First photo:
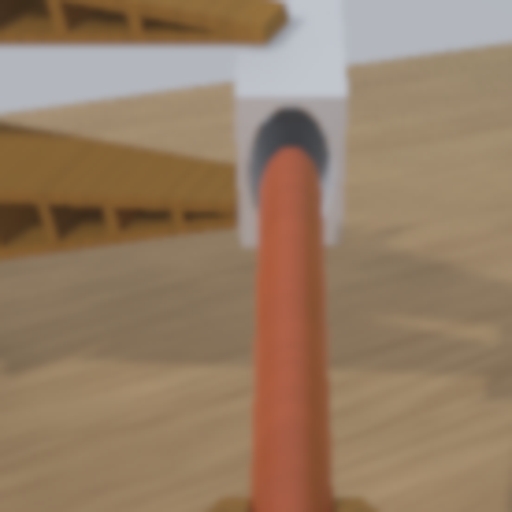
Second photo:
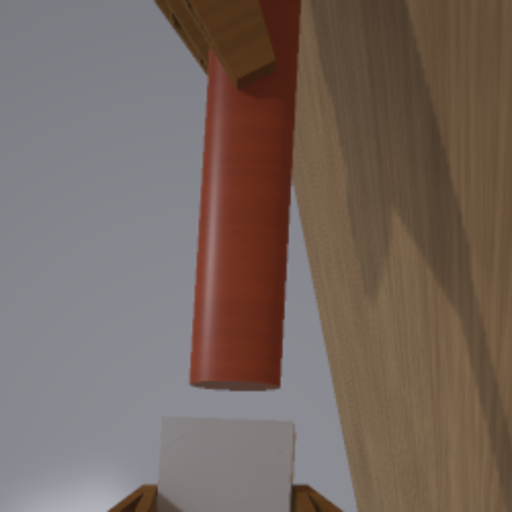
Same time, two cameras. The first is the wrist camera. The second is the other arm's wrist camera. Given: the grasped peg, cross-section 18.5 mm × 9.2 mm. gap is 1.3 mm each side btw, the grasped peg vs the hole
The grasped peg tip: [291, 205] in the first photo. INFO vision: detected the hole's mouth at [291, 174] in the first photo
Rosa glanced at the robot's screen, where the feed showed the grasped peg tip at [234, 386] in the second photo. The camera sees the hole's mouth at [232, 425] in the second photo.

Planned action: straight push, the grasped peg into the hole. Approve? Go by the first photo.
Yes. It's lined up and straight, so slide it straight in.

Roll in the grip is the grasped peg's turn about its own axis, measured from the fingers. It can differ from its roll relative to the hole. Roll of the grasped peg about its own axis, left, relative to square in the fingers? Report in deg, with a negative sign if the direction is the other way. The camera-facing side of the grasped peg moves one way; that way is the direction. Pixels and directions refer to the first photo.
0
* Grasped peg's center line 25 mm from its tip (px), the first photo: [291, 316]
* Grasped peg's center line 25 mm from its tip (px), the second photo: [241, 264]
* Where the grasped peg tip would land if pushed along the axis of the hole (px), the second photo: [232, 425]
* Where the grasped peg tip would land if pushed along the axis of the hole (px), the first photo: [291, 174]
